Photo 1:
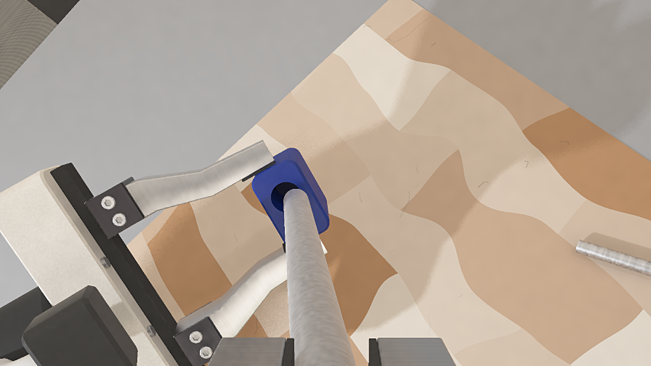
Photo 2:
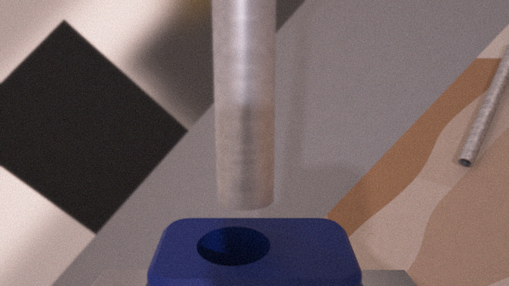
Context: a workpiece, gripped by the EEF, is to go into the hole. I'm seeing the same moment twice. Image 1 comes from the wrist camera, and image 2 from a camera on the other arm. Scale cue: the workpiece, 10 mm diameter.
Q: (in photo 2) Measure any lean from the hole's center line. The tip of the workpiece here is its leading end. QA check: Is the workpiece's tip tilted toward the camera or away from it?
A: The tip is tilted 3.7° toward the camera.
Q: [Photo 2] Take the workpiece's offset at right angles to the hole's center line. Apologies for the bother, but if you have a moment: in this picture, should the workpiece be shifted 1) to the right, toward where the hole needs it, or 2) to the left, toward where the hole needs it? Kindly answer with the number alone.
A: 2
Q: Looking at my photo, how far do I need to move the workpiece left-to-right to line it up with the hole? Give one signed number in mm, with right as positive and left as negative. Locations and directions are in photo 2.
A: -2.2 mm
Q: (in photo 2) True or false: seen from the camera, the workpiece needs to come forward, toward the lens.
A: True
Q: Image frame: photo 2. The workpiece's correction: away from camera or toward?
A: Toward the camera.
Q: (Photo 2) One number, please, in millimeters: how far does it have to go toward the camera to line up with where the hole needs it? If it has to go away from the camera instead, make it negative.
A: +3.5 mm
